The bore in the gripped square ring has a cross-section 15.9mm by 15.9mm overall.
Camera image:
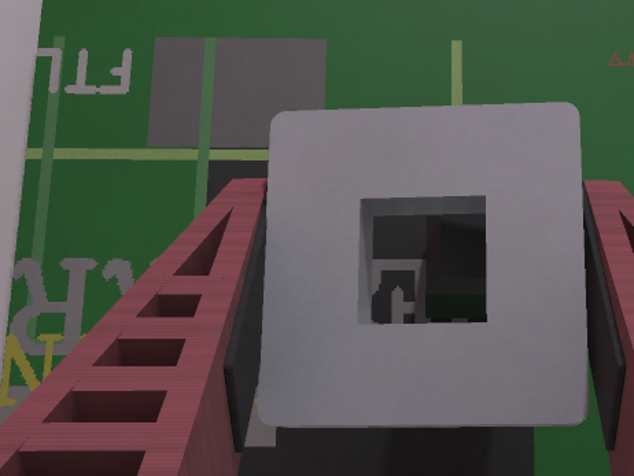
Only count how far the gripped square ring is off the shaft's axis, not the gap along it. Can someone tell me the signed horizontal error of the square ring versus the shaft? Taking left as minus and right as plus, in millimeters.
-6.2 mm
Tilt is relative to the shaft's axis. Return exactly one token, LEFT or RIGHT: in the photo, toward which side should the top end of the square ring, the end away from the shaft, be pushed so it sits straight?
RIGHT
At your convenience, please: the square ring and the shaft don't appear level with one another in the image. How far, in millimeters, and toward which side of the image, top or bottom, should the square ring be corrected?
Toward the top, 5.5 mm
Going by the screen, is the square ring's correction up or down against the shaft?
The correction is up on the screen.
